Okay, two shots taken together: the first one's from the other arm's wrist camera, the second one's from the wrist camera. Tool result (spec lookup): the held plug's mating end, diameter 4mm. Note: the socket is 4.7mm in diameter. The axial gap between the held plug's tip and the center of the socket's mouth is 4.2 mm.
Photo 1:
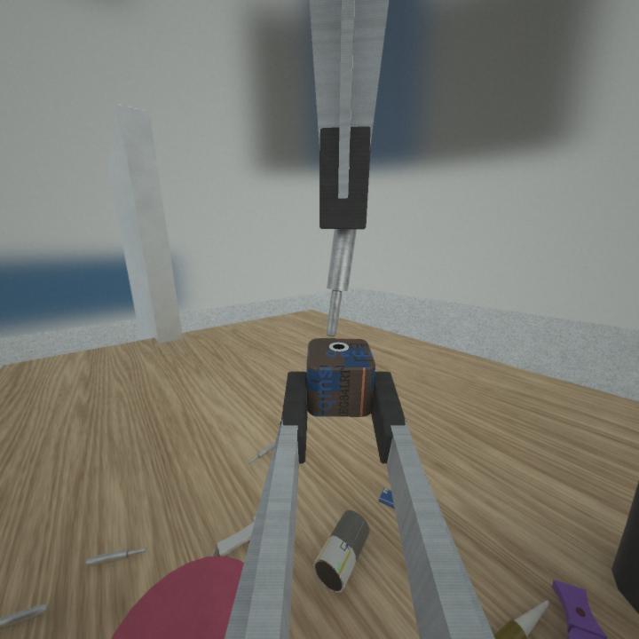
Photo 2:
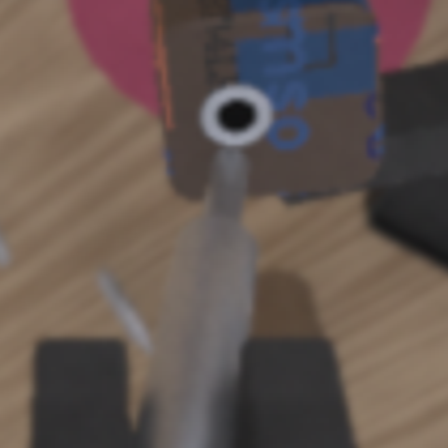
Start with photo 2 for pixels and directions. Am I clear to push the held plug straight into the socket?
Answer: Not yet. Swing the held plug's tail end 8.8° to the right and 7.7° further from the camera, pivoting on its tip. Move the held plug 1.4 mm to the right and 3.0 mm nearer to the camera. Then slide it straight in.
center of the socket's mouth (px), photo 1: [338, 346]
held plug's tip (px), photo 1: [331, 335]
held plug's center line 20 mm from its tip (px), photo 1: [338, 284]
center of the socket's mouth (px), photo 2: [236, 115]
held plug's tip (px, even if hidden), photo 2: [231, 161]
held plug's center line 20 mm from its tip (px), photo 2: [214, 261]
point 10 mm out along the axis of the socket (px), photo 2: [245, 168]
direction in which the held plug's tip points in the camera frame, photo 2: [0.17, -0.45, 0.87]
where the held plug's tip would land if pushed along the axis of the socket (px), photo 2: [227, 139]
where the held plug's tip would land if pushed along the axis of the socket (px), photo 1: [330, 345]

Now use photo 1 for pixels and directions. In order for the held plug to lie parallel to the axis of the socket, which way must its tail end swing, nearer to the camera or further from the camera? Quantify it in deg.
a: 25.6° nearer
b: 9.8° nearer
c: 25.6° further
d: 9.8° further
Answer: b

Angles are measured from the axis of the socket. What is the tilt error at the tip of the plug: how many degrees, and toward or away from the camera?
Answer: 9.8° toward the camera
